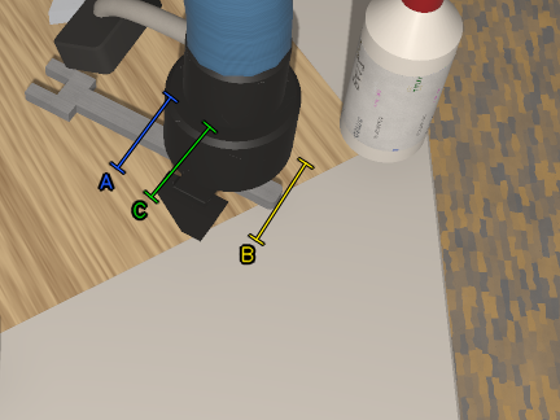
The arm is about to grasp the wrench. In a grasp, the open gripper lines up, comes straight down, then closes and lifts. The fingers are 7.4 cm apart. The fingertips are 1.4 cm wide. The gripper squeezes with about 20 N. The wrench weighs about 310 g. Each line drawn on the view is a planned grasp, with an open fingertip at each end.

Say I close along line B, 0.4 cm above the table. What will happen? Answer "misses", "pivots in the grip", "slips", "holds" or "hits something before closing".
pivots in the grip
